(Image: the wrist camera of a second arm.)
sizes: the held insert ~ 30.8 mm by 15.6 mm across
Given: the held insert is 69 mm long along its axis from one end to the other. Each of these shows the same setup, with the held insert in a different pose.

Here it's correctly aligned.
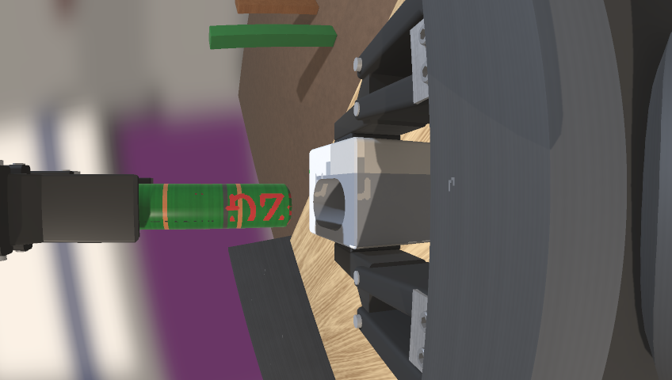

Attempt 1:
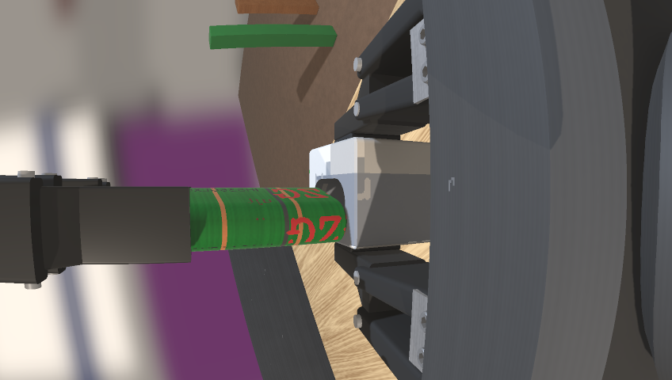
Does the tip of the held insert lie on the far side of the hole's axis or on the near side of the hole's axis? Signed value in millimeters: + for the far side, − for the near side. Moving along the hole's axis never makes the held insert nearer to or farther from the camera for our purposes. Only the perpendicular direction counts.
-5

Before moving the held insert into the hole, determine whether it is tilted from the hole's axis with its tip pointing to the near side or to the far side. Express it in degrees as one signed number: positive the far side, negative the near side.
7

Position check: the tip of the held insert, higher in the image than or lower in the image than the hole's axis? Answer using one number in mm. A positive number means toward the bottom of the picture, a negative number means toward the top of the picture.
4

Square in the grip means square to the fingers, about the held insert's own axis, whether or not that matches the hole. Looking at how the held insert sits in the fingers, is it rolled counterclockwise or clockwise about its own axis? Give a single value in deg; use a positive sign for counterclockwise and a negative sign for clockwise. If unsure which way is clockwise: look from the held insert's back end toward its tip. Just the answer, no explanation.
-16

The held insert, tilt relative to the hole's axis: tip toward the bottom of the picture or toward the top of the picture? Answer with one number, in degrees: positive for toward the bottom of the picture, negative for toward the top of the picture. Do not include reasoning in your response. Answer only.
-1

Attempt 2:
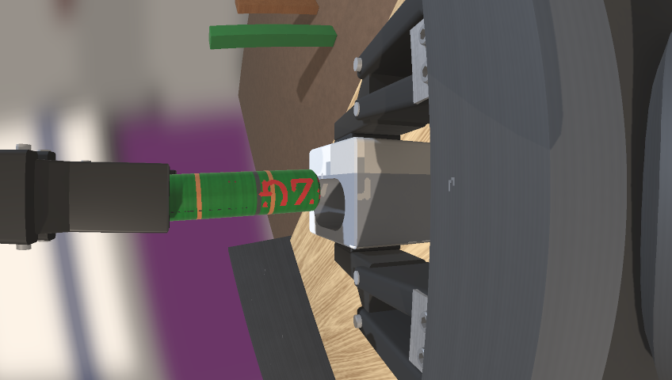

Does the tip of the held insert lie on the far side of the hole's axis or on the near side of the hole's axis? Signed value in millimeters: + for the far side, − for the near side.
1

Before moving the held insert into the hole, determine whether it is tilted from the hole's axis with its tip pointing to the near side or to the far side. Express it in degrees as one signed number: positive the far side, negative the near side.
3

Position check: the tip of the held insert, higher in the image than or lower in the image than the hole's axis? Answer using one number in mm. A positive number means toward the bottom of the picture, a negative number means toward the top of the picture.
-6

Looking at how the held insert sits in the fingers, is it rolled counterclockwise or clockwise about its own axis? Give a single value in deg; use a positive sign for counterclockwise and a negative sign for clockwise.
0

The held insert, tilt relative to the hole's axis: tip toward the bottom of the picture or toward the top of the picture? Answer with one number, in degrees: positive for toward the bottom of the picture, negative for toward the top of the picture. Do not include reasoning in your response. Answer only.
-3

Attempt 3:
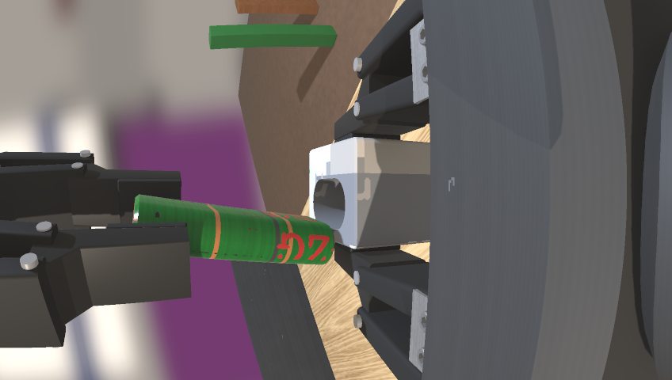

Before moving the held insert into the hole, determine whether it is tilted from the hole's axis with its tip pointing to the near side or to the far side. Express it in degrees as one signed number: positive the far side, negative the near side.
11

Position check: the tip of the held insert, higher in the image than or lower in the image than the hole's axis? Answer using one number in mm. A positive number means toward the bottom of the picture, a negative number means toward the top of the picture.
14

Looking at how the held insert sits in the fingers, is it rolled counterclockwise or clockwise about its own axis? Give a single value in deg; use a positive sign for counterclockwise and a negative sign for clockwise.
18

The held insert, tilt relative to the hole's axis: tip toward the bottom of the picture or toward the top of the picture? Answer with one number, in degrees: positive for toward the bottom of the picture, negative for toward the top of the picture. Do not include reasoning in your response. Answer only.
7

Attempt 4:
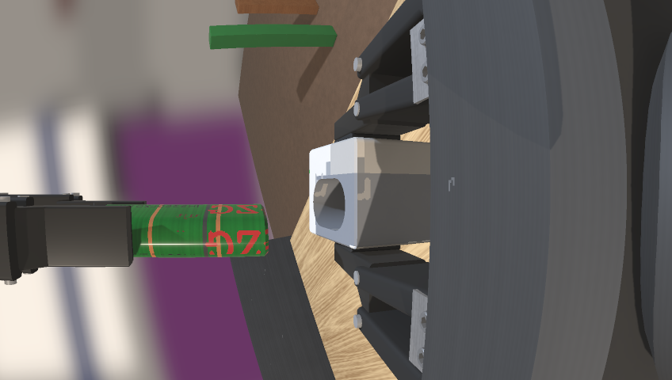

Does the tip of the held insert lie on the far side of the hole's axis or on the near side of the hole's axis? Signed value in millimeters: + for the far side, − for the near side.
7

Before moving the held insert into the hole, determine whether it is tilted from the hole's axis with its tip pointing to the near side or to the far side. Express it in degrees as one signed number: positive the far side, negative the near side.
-7

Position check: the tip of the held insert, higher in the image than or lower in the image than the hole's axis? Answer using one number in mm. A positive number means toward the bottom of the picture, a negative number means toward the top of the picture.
9

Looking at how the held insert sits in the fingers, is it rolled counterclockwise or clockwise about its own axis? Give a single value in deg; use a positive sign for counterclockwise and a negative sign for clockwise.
-13

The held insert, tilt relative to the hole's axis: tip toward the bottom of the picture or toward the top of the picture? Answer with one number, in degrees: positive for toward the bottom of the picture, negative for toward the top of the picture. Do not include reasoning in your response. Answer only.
0

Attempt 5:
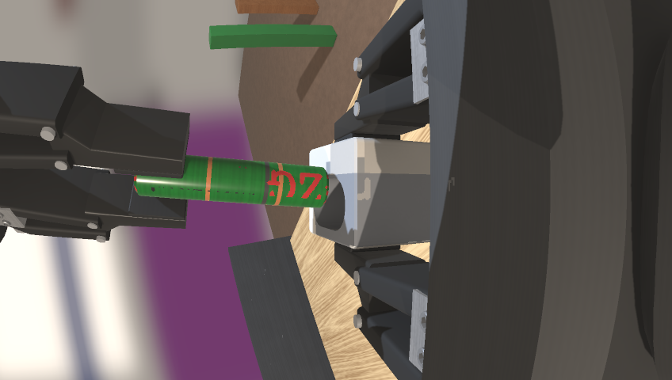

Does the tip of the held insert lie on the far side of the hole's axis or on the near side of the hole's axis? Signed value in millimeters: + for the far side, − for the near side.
2

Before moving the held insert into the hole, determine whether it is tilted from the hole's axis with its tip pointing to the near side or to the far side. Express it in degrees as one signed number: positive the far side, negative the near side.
-2

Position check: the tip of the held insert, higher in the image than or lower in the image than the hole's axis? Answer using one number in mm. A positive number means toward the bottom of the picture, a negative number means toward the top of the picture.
-6

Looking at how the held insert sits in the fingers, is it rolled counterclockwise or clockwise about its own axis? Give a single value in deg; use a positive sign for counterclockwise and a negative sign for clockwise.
-29

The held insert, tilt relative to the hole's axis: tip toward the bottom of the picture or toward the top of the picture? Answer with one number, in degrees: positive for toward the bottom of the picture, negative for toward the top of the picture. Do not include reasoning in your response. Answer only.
4

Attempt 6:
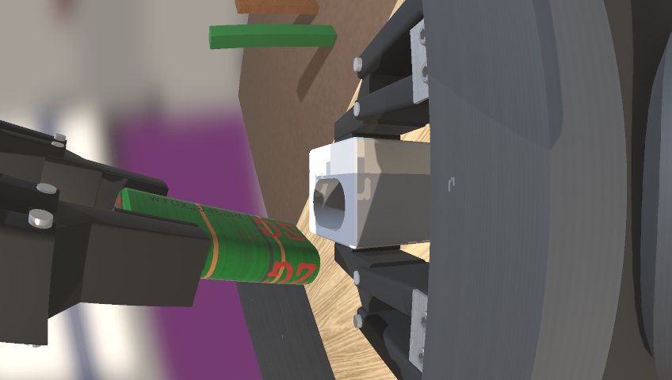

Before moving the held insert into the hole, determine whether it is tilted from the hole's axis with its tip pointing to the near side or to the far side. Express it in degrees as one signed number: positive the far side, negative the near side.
24

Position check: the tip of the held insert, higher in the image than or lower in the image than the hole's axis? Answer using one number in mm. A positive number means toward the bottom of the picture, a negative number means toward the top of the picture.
19

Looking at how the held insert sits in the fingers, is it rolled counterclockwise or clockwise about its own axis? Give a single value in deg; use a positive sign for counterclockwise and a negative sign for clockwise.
-10

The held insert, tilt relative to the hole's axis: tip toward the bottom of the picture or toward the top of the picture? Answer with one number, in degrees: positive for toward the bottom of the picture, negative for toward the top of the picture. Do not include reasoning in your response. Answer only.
9

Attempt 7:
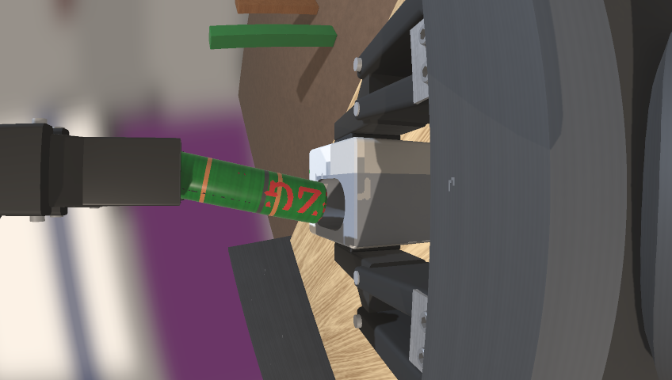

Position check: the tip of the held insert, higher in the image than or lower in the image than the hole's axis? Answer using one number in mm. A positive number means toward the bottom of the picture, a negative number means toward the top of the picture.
0

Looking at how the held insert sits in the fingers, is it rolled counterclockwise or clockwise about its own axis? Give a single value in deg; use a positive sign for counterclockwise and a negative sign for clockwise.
0

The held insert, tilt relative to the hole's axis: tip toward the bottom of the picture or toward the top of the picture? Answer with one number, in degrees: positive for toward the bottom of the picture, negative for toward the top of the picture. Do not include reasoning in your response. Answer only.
12
